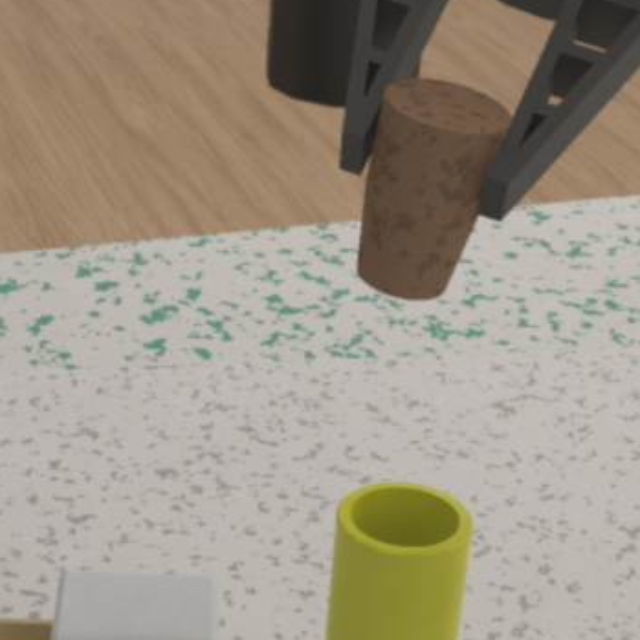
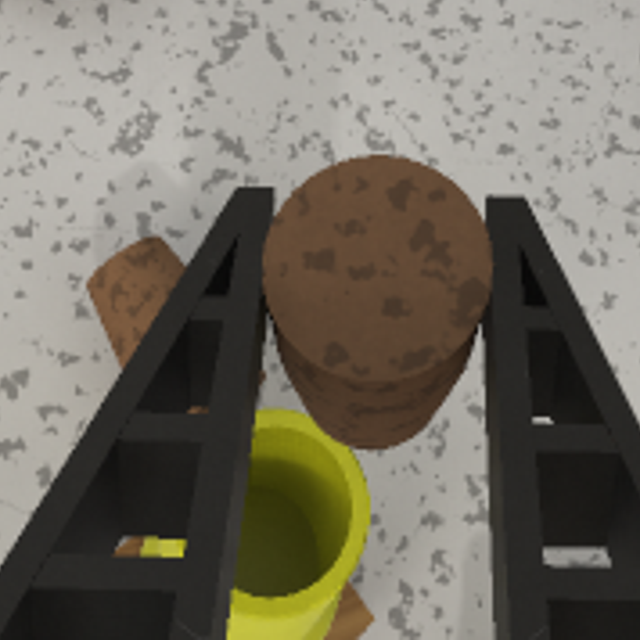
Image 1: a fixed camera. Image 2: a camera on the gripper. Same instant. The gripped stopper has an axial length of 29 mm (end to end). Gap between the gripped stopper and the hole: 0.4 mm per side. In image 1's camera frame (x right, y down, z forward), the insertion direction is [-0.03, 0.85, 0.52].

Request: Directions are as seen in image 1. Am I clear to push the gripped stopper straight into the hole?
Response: Not yet. Tilt the gripped stopper's back end 8° to the left and 2° away from the viewer, pivoting on its tip. Move the gripped stopper 4.7 mm to the right and 1.9 mm away from the viewer. Then push it straight in.
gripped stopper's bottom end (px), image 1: (401, 277)
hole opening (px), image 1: (404, 516)
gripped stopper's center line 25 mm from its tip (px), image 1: (441, 130)
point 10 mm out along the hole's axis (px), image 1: (410, 466)
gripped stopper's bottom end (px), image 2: (373, 372)
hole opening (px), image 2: (273, 509)
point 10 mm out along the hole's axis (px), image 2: (284, 489)
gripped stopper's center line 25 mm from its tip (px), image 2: (377, 280)
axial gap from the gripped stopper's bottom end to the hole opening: 45.0 mm
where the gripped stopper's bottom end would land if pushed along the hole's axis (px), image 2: (310, 485)
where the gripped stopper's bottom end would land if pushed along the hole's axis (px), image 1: (376, 519)
